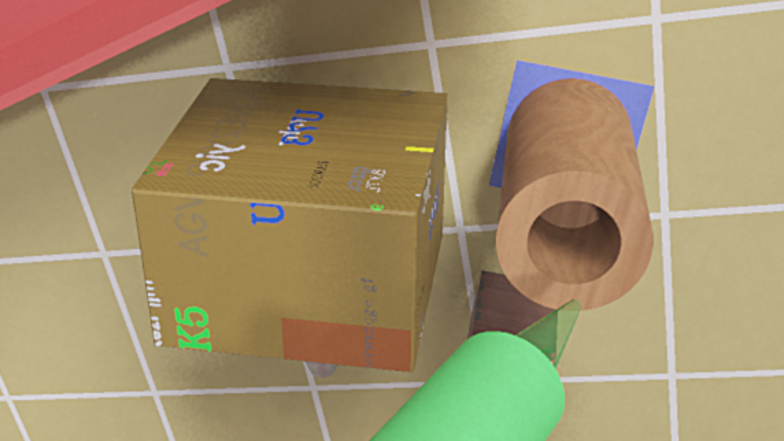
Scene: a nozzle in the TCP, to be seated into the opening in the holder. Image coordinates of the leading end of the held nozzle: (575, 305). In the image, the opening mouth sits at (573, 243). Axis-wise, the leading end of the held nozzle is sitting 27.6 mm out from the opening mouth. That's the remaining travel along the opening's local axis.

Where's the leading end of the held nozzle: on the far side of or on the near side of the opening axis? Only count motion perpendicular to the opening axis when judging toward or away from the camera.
near side
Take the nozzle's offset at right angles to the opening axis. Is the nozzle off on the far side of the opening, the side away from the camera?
No
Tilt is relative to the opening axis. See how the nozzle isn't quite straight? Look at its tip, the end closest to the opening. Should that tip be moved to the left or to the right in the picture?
Left
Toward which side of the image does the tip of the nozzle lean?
Right
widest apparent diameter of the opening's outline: 94 px
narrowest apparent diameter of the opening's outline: 83 px
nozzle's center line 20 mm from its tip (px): (529, 359)
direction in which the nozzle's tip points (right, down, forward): [0.52, -0.41, 0.75]
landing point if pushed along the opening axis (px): (572, 239)
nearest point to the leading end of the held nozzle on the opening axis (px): (576, 309)
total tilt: 22°
